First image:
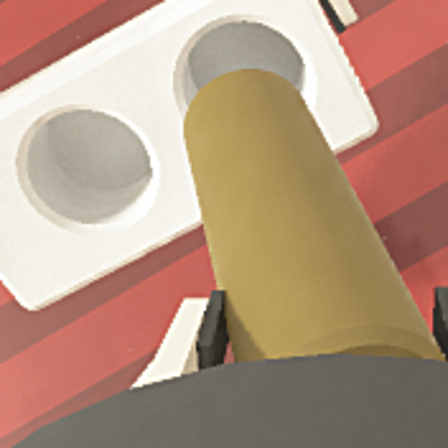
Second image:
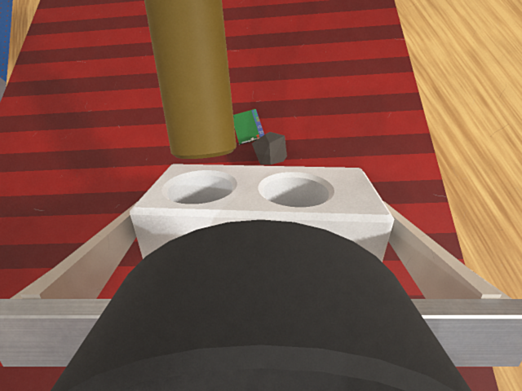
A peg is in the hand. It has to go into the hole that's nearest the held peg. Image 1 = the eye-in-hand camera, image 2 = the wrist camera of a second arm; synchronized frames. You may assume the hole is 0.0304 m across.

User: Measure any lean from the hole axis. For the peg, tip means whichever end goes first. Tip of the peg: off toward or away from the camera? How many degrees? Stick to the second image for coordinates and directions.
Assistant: Toward, 11°
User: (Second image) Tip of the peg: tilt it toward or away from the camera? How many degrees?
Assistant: Away, 11°
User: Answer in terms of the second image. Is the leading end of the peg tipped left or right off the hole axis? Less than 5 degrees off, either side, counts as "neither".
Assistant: neither
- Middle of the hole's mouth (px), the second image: (200, 185)
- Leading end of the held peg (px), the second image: (204, 153)
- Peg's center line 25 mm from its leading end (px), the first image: (266, 177)
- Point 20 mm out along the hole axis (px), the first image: (245, 111)
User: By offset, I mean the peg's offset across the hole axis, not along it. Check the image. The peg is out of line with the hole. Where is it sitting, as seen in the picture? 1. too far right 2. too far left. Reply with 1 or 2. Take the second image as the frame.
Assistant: 1
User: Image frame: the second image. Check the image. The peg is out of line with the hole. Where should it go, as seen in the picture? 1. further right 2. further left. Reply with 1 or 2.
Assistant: 2
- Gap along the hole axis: 14 mm
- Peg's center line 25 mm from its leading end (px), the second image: (196, 95)
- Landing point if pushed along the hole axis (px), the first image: (246, 108)
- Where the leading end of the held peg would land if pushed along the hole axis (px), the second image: (207, 180)
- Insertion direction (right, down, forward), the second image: [0.01, 0.87, 0.49]
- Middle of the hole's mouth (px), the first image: (245, 86)
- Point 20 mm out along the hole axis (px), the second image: (194, 143)
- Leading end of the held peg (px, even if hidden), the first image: (246, 126)
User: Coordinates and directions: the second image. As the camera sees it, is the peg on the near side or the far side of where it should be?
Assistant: the far side
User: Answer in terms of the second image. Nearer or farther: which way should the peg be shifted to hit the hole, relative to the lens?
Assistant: Nearer
